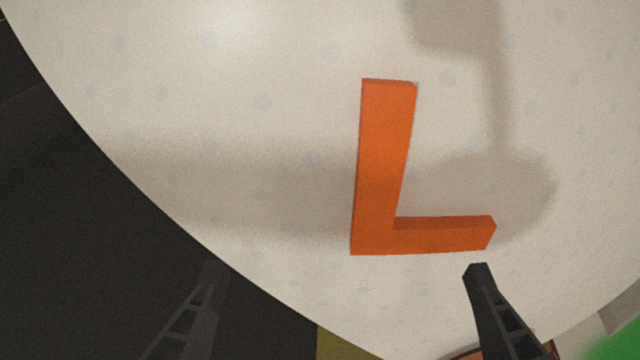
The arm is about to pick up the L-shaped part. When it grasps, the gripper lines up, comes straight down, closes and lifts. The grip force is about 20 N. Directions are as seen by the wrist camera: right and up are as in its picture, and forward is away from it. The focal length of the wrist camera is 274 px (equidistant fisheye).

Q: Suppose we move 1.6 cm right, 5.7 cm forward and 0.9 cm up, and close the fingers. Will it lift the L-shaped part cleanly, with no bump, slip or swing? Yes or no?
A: No
